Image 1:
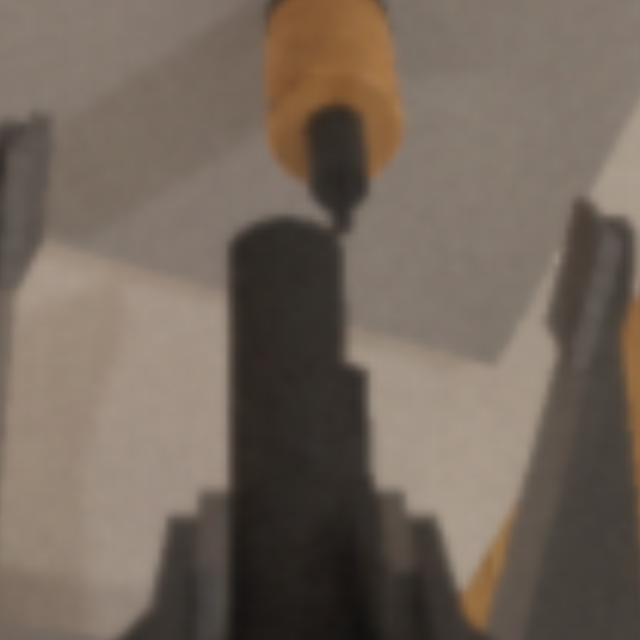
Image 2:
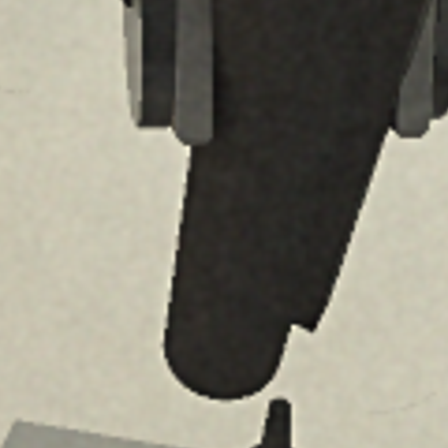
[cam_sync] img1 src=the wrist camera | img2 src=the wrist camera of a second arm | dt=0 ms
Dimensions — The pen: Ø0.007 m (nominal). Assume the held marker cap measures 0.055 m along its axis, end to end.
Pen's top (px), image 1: (342, 227)
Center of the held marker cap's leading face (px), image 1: (285, 250)
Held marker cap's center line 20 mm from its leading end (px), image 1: (289, 433)
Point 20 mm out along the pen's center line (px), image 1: (352, 346)
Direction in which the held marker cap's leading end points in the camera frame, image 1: [-0.02, -0.87, 0.50]
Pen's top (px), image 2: (280, 404)
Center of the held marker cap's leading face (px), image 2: (222, 349)
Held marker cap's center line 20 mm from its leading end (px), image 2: (250, 221)
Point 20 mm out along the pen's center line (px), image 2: (299, 229)
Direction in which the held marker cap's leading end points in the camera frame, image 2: [-0.11, 0.54, 0.84]
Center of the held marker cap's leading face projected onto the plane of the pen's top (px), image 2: (218, 399)
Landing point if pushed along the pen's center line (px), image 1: (284, 217)

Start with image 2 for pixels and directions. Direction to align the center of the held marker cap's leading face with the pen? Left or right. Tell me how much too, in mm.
Right, 5.8 mm

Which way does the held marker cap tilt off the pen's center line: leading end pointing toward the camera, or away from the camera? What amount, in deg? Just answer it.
Away, 20 degrees

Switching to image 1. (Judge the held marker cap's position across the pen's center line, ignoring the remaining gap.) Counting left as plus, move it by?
-5.6 mm

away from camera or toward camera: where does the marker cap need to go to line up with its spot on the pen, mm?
away from camera, 1.6 mm
